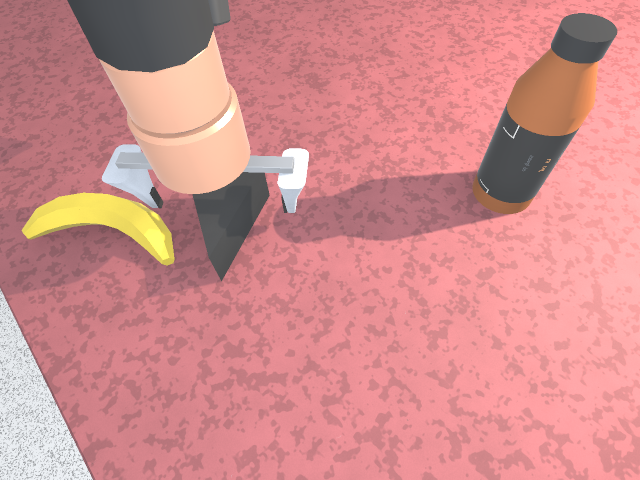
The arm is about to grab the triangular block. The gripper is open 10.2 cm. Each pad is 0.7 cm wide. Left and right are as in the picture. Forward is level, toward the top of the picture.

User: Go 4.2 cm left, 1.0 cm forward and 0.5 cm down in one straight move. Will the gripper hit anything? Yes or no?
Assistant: Yes
